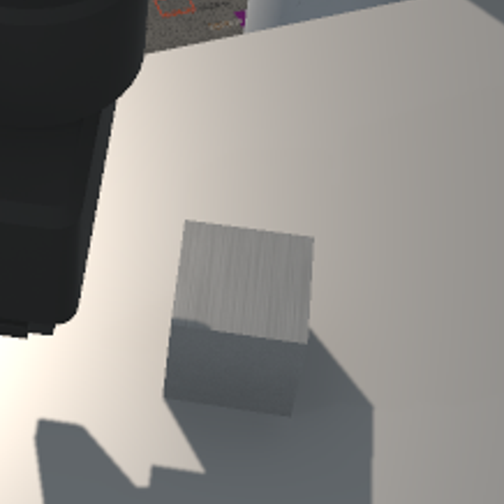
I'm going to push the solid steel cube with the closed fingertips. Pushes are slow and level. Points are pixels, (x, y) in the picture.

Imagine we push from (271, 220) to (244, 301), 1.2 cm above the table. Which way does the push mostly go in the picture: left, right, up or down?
down

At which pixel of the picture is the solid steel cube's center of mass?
(237, 318)

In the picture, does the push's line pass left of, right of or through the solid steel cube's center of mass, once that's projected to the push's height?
Through it

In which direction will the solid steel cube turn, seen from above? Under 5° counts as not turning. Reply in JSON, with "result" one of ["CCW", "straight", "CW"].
{"result": "straight"}
